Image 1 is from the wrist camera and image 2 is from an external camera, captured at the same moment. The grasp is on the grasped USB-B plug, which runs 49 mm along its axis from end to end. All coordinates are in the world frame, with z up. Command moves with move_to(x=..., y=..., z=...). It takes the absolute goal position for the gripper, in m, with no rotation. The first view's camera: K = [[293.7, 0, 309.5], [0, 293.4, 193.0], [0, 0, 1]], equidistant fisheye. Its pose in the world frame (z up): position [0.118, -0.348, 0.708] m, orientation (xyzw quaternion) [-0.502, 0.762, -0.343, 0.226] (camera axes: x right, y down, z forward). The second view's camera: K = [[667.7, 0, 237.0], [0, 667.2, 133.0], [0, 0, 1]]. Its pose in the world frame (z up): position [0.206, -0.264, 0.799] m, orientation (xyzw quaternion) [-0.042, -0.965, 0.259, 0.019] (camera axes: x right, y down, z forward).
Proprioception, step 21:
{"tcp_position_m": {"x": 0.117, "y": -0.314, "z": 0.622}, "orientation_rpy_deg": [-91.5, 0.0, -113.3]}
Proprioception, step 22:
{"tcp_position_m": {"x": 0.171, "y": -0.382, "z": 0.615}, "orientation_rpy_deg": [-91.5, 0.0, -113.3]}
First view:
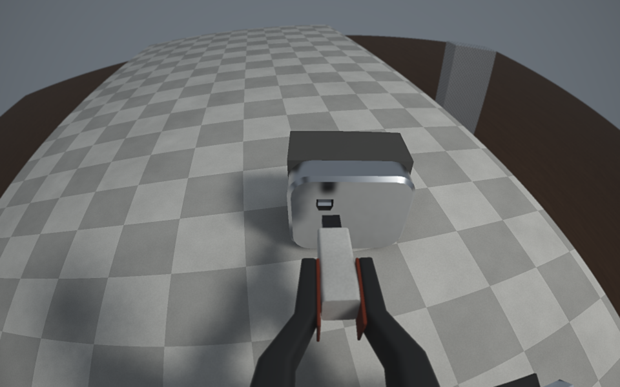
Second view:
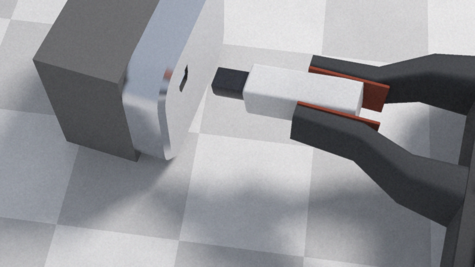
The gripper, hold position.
move_to(x=0.171, y=-0.382, z=0.615)
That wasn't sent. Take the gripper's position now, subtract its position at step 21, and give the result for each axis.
{"x": 0.054, "y": -0.068, "z": -0.007}
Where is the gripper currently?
{"x": 0.171, "y": -0.382, "z": 0.615}
